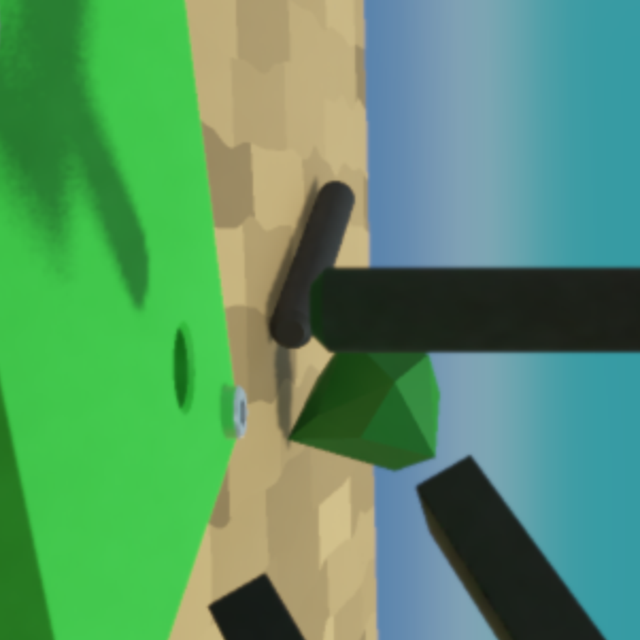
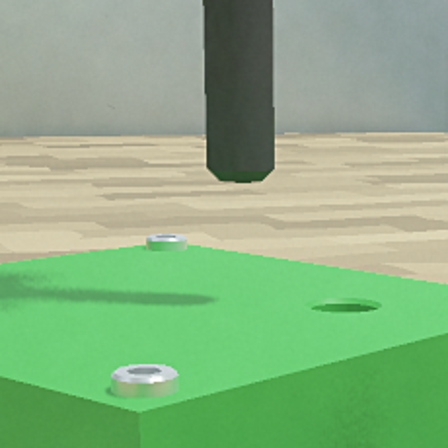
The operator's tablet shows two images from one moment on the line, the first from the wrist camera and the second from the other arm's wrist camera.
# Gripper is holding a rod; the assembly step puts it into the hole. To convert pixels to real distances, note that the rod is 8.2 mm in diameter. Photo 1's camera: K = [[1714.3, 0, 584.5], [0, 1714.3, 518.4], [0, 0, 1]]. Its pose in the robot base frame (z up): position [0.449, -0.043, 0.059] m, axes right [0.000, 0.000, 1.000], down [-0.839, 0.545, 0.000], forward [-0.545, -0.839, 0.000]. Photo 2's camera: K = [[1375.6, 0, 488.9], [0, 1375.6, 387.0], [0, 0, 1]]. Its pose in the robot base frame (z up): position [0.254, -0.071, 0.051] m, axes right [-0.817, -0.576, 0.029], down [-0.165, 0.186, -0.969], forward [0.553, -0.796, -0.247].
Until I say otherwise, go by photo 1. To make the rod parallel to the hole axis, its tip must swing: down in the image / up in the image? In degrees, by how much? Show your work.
Tip at (313, 309)
20 mm back along its center line: (520, 309)
If it were straight, that would be at (520, 309)
The difference has a component of 0.0 px up in the image
At about 10.42 px/mm, that's 0.0 / 10.42 = 0.0 mm
Its back end leans asin(0.0 / 20) = 0° that way
Answer: 0 deg

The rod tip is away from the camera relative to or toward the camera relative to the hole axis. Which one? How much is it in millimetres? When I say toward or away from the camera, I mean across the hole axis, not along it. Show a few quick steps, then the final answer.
Photo 1: tip at (313, 309), hole at (184, 368)
Photo 2: tip at (240, 180), hole at (343, 305)
Let g be the gap along the axis, d the offset away from photo 1's camera, and s the offset downward in photo 1
s ≈ -5.8 mm
In photo 1 it looks 12.2 mm out along the axis: 0.97 g + 0.23 d = 12.2
In photo 2 it looks -12.6 mm across the axis (right is positive): 0.93 d + 0.37 s = -12.6
Solving: g = 15.2 mm, d = -11.2 mm
Answer: Toward, 11.2 mm
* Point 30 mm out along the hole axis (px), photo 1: (474, 368)
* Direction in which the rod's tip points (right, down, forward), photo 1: [-1.00, 0.00, 0.00]
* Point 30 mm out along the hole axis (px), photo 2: (344, 59)
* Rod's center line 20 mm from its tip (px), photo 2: (238, 11)
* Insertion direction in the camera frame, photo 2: [-0.03, 0.97, 0.25]
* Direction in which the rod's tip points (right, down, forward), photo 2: [-0.03, 0.97, 0.25]
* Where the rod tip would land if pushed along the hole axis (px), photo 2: (242, 302)
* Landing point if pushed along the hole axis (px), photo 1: (155, 309)
